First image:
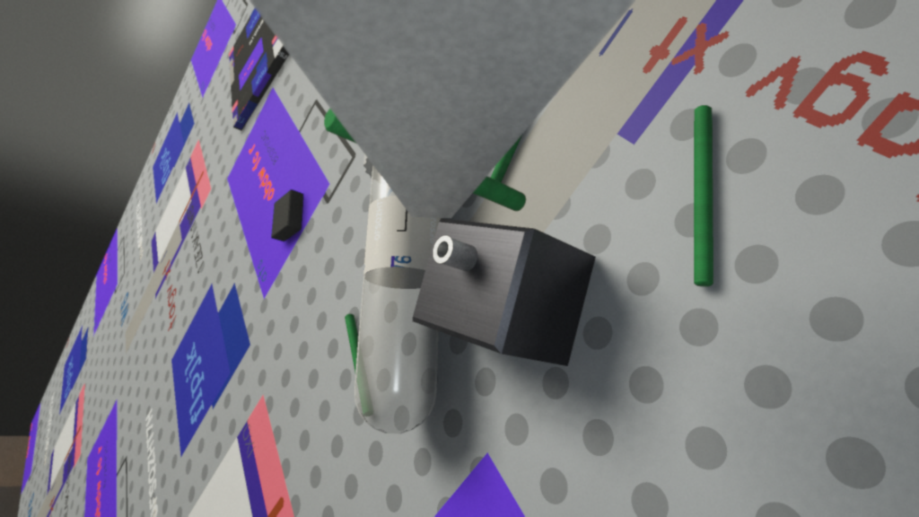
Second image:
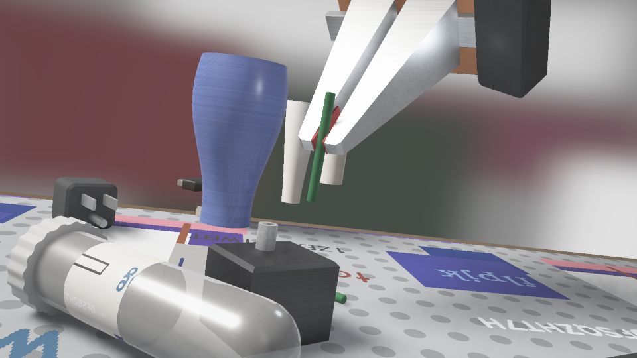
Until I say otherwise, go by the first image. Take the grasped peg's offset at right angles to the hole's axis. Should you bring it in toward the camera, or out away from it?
Out away from it
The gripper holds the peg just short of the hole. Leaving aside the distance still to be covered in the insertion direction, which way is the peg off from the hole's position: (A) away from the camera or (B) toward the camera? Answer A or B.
B
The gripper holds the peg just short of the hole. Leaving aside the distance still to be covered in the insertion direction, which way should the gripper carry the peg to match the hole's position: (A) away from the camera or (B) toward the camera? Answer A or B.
A
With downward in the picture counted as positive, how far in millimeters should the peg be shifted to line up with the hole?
+18 mm
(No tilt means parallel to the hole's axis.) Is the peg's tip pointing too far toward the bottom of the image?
No
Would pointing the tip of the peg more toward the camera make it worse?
No
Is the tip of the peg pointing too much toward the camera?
No
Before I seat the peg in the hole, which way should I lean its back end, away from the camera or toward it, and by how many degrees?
Away from the camera, by 2 degrees.
